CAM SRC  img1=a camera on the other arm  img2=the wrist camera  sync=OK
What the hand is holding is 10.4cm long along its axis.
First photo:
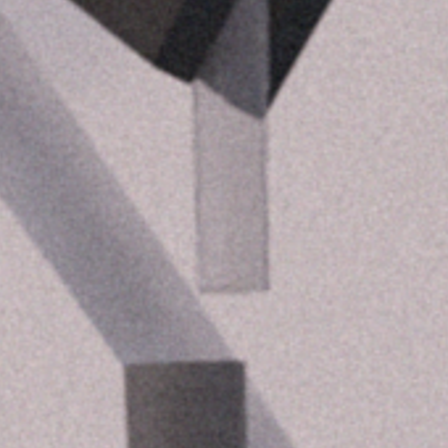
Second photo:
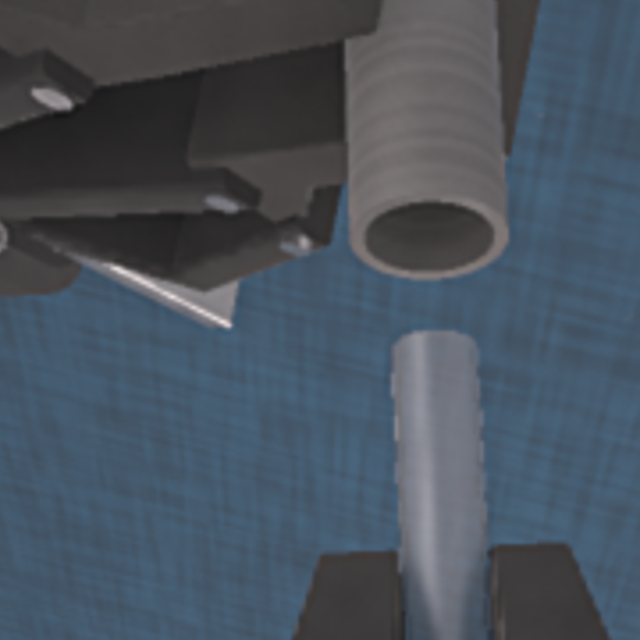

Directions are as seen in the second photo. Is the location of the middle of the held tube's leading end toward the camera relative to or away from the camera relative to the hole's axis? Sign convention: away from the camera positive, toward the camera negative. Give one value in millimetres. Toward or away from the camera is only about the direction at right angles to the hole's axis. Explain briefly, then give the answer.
The second photo: leading end at [434, 349], hole at [429, 238]
The first photo: leading end at [233, 290], hole at [184, 363]
Let g be the gap along the axis, d the offset away from the second photo's camera, and s the offset to the right in the second photo
s ≈ 0.1 mm
In the second photo it looks 11.4 mm out along the axis: 0.86 g + 0.51 d = 11.4
In the first photo it looks 6.5 mm across the axis (right is positive): 0.83 d + 0.56 s = 6.5
Solving: g = 8.7 mm, d = 7.8 mm
=> +7.8
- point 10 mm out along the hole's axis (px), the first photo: [181, 284]
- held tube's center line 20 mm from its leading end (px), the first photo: [230, 118]
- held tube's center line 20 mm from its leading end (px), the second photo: [443, 527]
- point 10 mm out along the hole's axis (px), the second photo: [433, 328]
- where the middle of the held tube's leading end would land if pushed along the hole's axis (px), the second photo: [431, 277]
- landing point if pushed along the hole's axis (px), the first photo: [234, 360]
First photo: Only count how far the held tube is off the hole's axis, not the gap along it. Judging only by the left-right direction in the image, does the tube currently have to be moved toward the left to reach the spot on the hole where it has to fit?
Yes
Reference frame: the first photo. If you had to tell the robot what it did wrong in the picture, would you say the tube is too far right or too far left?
I'd say it's too far right.
